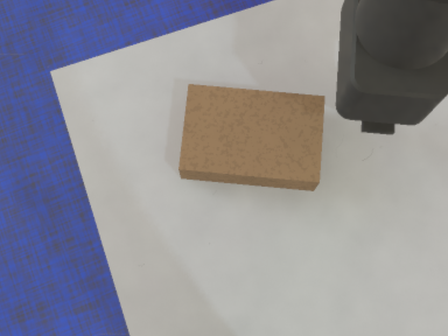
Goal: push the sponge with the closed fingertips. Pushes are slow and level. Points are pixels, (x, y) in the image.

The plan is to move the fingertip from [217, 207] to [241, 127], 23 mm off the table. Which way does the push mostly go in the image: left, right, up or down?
up

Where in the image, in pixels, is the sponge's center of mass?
[251, 138]

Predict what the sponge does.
It slides, and turns clockwise by about 15° (seen from above).
